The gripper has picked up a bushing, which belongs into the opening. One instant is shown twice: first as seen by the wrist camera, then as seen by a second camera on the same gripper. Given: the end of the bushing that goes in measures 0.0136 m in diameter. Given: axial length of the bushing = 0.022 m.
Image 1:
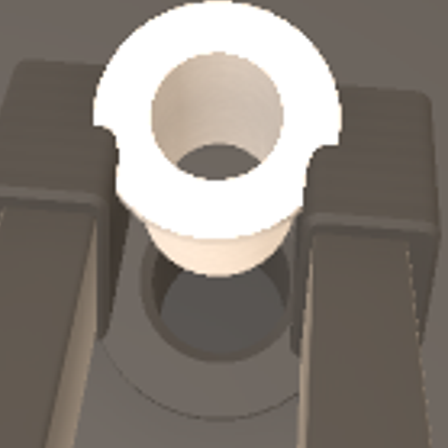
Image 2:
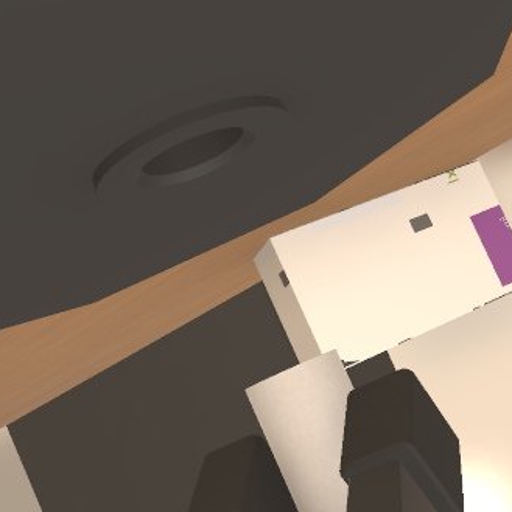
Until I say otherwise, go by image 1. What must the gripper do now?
It's lined up and straight, so push it straight in.
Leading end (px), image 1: [218, 198]
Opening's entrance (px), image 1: [221, 277]
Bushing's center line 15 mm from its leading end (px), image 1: [217, 145]
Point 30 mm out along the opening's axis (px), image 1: [219, 203]
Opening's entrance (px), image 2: [196, 158]
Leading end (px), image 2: [290, 369]
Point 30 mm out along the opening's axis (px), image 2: [284, 353]
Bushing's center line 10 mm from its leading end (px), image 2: [320, 436]
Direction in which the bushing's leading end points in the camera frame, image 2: [-0.41, -0.91, 0.07]
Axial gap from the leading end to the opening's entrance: 32.4 mm
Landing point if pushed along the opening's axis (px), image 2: [196, 158]
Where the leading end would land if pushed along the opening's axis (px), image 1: [221, 279]
